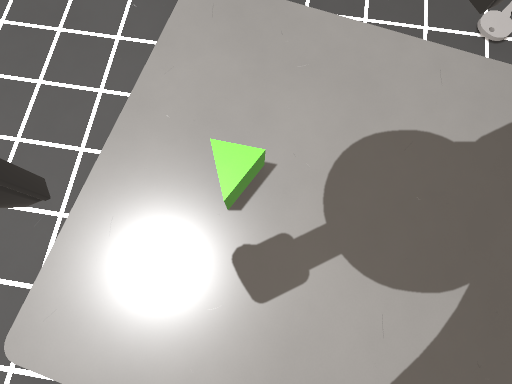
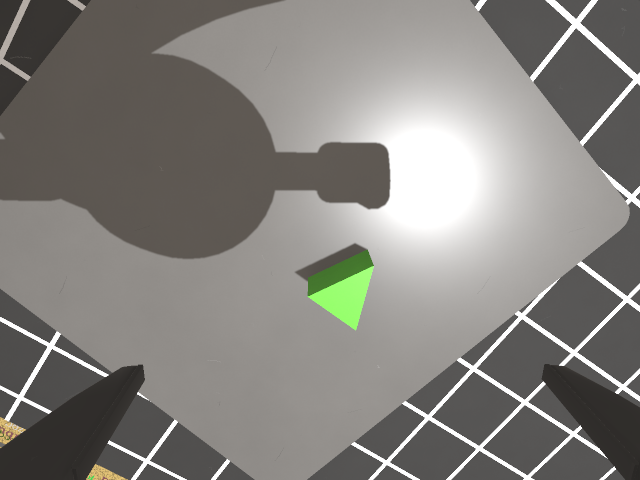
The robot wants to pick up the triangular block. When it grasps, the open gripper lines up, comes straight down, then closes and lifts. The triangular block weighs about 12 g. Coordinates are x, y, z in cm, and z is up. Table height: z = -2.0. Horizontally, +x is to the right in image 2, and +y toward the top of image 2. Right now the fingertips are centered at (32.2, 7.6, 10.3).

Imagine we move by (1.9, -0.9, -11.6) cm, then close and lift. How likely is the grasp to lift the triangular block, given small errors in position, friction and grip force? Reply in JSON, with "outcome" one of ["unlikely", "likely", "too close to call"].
{"outcome": "too close to call"}
